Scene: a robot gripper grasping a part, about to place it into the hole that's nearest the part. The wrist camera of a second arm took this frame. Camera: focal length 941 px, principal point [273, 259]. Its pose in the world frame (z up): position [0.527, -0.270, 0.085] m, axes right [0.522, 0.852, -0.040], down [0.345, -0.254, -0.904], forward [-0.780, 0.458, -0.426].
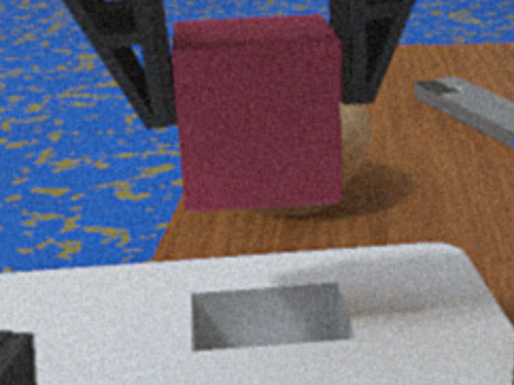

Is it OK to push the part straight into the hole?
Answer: Yes. It's lined up and straight, so slide it straight in.
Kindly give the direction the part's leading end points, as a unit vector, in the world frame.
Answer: [0.00, -0.01, -1.00]
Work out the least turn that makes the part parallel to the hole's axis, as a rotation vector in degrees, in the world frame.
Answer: [0, 0, 0]
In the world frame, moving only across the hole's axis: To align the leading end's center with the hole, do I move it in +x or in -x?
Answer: +x
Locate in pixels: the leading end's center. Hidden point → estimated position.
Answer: [259, 188]
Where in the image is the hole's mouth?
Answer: [269, 314]
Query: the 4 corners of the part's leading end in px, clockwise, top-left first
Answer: [189, 175], [322, 167], [336, 203], [189, 212]
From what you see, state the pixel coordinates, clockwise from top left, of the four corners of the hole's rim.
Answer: [190, 293], [337, 282], [356, 339], [191, 352]
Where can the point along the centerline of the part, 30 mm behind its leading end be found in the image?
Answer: [253, 45]
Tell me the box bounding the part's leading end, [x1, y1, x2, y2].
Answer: [189, 167, 336, 212]
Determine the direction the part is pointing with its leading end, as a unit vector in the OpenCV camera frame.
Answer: [0.03, 0.90, 0.43]
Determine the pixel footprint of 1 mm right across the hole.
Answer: 4.5
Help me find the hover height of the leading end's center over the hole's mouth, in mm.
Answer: 29.6 mm
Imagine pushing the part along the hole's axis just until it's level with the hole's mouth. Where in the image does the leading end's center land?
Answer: [265, 312]
